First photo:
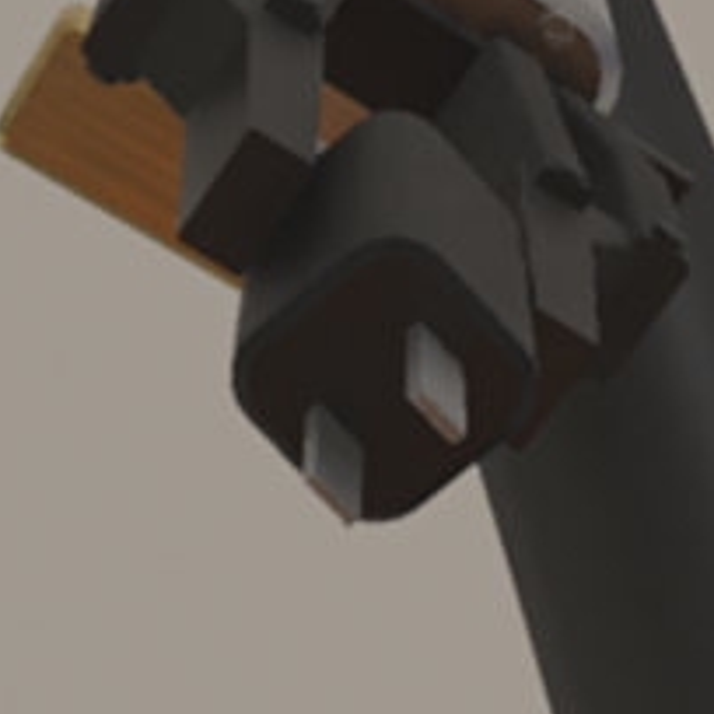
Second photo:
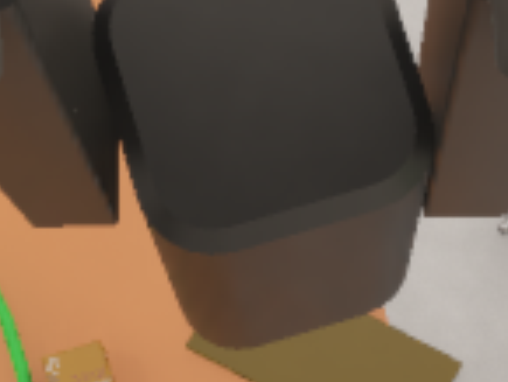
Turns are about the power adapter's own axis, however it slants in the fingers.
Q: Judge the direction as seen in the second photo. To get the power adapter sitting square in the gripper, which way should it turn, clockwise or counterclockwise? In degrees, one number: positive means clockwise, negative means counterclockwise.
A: 15

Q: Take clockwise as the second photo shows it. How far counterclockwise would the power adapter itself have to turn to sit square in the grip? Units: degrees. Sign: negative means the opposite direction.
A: -15

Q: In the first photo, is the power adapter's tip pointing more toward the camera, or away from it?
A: Toward

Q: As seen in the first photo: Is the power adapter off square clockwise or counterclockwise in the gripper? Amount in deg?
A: 15° clockwise
